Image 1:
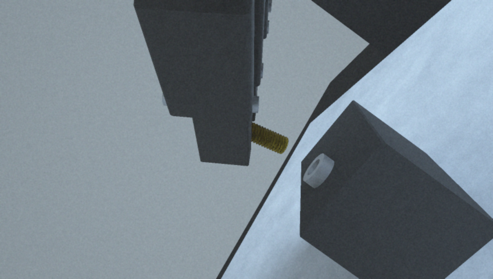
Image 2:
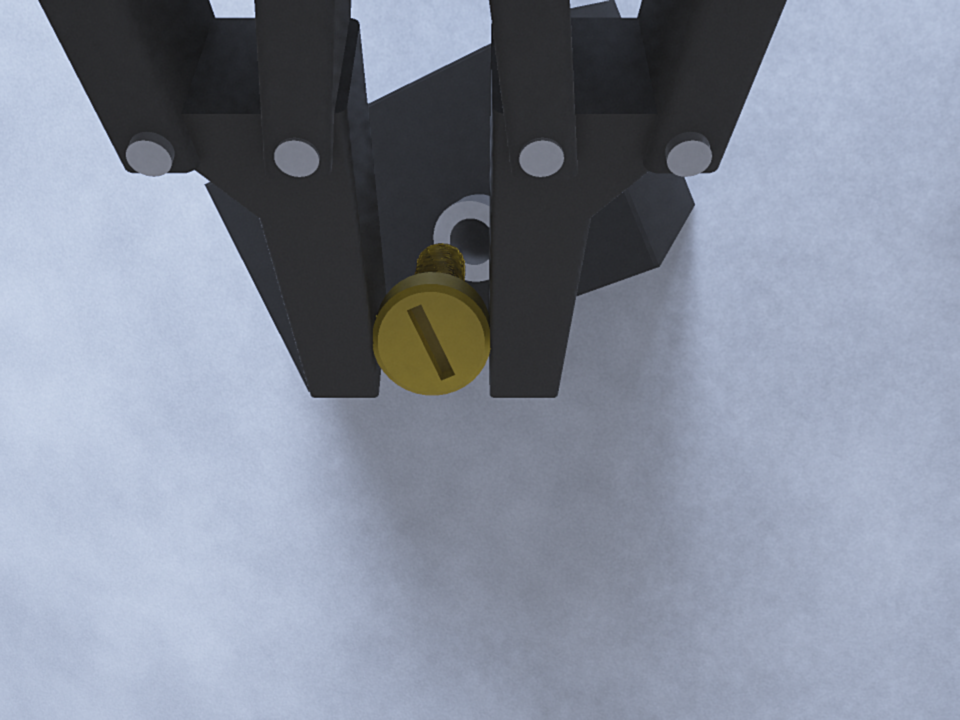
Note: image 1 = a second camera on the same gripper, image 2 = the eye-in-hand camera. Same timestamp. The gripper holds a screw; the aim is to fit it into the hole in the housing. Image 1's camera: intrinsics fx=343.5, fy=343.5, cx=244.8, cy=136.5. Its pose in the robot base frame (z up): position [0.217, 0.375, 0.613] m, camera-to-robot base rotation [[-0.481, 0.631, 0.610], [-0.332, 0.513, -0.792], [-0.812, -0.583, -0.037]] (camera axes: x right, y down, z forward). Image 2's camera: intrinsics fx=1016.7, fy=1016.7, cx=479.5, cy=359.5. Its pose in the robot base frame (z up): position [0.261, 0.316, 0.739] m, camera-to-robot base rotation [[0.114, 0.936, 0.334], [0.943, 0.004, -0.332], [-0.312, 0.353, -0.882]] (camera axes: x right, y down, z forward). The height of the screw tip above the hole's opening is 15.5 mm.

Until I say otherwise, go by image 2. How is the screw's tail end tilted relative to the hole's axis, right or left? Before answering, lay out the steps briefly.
Tip at (441, 266)
30 mm back along its center line: (433, 328)
If it were straight, that would be at (363, 327)
The difference has a component of 65.7 px right
At about 7.02 px/mm, that's 65.7 / 7.02 = 9.4 mm
Its tail end leans asin(9.4 / 30) = 18° that way, so its tip points left
Answer: right
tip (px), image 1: (284, 145)
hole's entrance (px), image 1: (313, 167)
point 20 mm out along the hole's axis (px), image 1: (275, 139)
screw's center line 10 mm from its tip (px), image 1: (263, 136)
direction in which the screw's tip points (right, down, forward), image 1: [0.89, 0.38, 0.27]
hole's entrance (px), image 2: (472, 241)
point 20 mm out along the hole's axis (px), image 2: (431, 273)
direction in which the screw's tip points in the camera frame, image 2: [0.00, -0.36, 0.93]
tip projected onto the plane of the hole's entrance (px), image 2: (472, 241)
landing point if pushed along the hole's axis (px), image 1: (313, 167)
